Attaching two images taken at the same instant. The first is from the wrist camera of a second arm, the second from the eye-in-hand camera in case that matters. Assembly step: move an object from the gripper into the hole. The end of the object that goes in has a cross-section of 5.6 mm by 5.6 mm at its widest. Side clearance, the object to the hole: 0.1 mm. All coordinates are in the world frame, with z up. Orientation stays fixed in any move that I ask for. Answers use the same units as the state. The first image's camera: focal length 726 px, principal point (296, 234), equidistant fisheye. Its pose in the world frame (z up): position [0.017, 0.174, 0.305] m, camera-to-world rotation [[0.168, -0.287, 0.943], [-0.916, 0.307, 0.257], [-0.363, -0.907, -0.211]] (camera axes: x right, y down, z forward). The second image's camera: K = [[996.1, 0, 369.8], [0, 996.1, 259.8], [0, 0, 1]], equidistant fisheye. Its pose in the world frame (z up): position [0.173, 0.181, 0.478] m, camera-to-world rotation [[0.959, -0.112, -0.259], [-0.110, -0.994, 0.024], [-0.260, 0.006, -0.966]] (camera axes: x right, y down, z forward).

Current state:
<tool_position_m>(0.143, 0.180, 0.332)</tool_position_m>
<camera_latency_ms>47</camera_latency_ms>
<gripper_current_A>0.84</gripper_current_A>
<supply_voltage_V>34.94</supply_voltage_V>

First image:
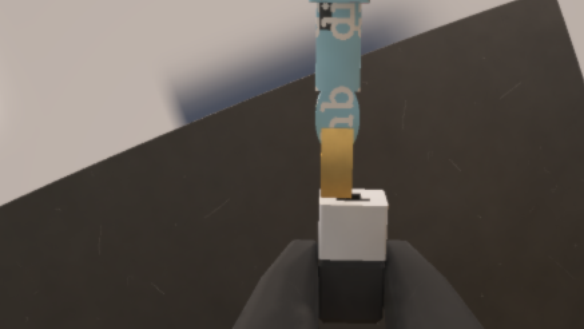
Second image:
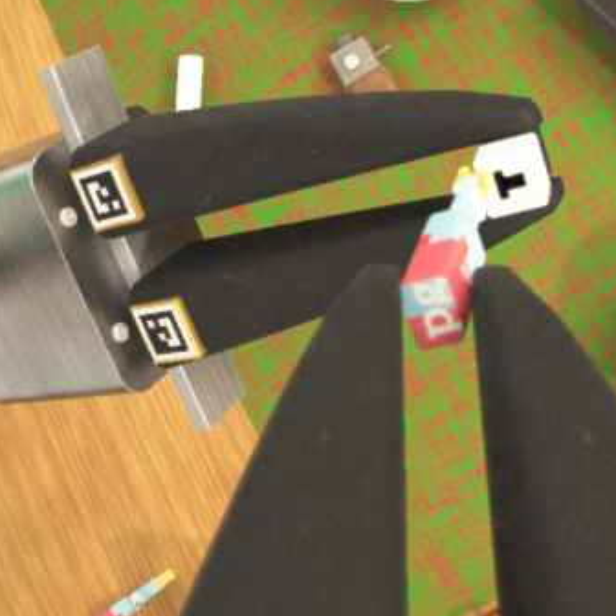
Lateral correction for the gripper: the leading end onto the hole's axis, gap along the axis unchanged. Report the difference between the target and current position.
(0.006, -0.002, -0.001)
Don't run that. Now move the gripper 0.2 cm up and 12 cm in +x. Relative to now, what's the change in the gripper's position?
(0.120, 0.000, 0.002)
